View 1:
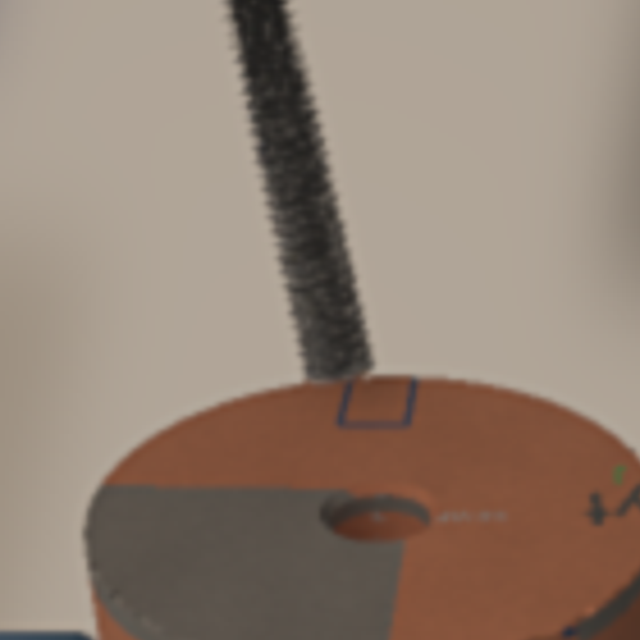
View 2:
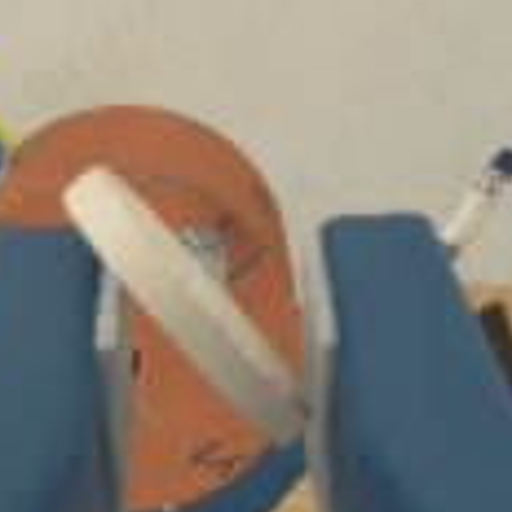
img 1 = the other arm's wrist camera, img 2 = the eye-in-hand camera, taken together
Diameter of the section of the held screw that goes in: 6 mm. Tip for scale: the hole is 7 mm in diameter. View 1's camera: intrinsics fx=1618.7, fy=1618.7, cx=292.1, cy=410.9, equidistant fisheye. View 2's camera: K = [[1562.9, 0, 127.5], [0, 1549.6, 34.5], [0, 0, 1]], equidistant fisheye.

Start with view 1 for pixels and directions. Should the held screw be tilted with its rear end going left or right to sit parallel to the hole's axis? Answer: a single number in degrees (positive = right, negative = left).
9
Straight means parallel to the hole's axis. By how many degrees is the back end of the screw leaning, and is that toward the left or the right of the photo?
9°, toward the left.
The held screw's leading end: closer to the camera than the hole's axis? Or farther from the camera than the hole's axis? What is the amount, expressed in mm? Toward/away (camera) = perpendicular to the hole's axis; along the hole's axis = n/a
17.2 mm farther
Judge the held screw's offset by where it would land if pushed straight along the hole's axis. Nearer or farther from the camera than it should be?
farther
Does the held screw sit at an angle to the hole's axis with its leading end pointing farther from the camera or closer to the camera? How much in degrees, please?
10° closer
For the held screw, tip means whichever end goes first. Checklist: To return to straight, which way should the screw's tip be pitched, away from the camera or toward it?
The tip should be pitched 10° away from the camera.
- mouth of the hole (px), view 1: (380, 511)
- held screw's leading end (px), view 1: (340, 373)
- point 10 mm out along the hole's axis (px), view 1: (374, 381)
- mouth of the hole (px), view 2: (108, 365)
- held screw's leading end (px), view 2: (196, 250)
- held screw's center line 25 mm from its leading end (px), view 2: (194, 279)
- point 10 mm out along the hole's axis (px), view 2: (103, 404)
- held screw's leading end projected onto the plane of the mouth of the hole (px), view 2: (196, 242)
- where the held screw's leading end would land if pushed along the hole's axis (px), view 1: (342, 402)
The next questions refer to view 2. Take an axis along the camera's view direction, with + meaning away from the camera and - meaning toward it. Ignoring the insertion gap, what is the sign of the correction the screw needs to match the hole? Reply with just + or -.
+
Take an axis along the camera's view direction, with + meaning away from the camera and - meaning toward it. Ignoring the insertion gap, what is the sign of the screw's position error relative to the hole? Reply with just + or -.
-
